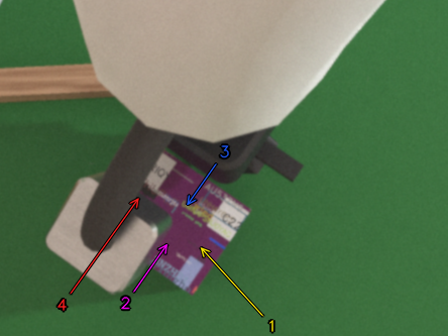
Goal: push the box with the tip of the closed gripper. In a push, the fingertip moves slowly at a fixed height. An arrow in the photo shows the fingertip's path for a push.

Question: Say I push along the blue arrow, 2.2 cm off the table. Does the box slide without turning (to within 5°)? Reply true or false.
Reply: true

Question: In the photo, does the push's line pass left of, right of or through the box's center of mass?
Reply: Through it

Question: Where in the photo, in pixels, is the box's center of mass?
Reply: (176, 220)

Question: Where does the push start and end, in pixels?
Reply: From (216, 163) to (187, 204)
